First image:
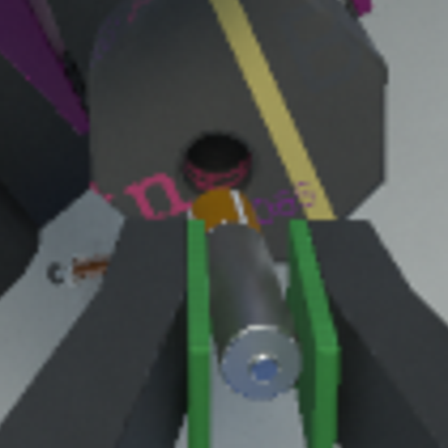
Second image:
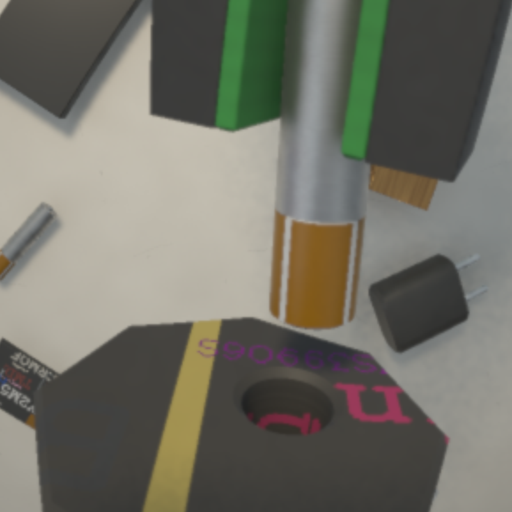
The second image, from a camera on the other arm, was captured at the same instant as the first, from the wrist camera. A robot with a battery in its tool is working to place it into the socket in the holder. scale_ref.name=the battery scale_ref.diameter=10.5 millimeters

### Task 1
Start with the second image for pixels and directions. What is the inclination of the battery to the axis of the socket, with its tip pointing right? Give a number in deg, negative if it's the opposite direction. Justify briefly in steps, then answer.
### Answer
Tip at [312, 312]
30 mm back along its center line: [331, 60]
If it were straight, that would be at [349, 63]
The difference has a component of 18.3 px left
At about 9.22 px/mm, that's 18.3 / 9.22 = 2.0 mm
Its rear end leans asin(2.0 / 30) = 4° that way, so its tip points right
Final answer: 4

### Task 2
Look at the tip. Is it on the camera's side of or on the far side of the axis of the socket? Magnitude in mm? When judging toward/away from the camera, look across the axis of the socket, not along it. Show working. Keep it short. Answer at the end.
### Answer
The second image: tip at [312, 312], socket at [288, 398]
The first image: tip at [221, 218], socket at [218, 170]
Let g be the gap along the axis, d the offset away from the second image's camera, and s the offset to the right in the second image
s ≈ 1.2 mm
In the second image it looks 10.8 mm out along the axis: 0.79 g + 0.61 d - 0.01 s = 10.8
In the first image it looks 7.5 mm out along the axis: 0.33 g + 0.92 d + 0.21 s = 7.5
Solving: g = 10.5 mm, d = 4.1 mm
Final answer: far side, 4.1 mm

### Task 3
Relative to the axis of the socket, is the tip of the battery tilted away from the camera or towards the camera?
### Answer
towards

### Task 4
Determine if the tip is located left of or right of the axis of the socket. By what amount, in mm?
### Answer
right, 1.2 mm
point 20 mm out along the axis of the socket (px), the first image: [222, 214]
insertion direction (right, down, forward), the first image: [0.00, -0.26, 0.97]
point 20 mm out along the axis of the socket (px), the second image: [310, 253]
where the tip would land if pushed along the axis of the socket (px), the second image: [300, 381]
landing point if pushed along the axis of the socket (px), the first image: [219, 195]

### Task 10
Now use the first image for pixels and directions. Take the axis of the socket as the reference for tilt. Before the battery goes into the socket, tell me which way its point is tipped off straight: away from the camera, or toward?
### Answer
Toward

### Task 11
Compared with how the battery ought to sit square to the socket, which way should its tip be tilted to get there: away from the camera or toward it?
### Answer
Away from the camera
